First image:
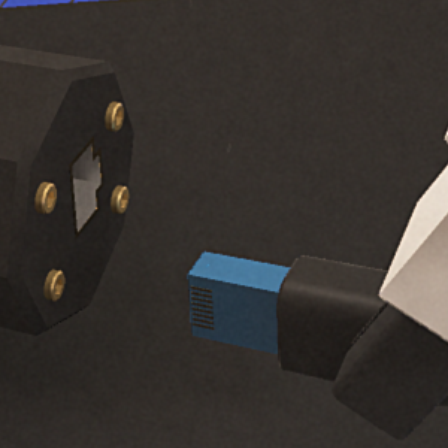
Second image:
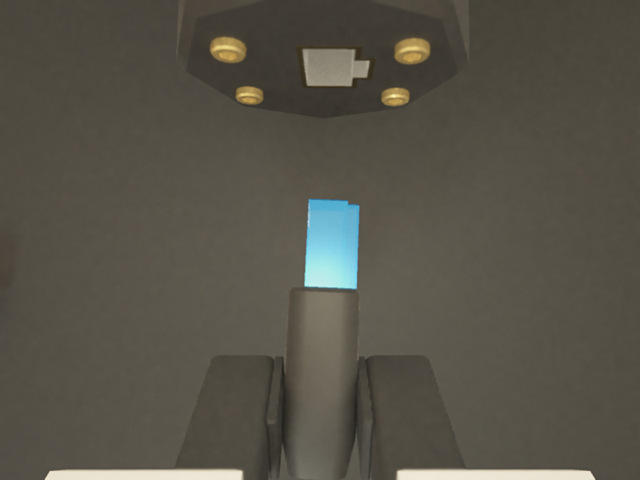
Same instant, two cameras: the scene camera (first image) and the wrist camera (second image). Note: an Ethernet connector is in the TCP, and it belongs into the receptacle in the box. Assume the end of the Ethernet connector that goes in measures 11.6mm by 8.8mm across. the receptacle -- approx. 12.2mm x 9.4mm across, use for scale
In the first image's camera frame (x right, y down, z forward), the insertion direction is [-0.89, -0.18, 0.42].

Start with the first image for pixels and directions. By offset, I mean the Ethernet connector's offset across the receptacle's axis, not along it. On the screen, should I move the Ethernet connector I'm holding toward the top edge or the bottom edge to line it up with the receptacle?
top

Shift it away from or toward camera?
Toward

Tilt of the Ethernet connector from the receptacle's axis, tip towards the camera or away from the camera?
Away

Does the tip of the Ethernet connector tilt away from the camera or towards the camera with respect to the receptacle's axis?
Away

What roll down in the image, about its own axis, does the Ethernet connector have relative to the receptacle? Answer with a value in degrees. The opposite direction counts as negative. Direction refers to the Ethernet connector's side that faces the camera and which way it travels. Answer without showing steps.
-1

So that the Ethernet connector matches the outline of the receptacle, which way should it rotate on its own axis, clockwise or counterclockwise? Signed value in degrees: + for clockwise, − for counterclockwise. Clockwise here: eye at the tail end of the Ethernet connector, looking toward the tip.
-1
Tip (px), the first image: [196, 293]
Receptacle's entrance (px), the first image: [84, 187]
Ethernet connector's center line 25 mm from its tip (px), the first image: [354, 325]
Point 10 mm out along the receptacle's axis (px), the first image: [143, 199]
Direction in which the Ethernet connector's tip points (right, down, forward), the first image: [-0.88, -0.15, 0.46]
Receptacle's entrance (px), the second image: [329, 68]
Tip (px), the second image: [327, 205]
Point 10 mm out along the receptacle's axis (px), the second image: [327, 134]
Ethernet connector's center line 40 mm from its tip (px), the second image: [318, 434]
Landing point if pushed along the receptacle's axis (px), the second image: [329, 107]
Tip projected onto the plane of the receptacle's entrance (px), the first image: [90, 269]
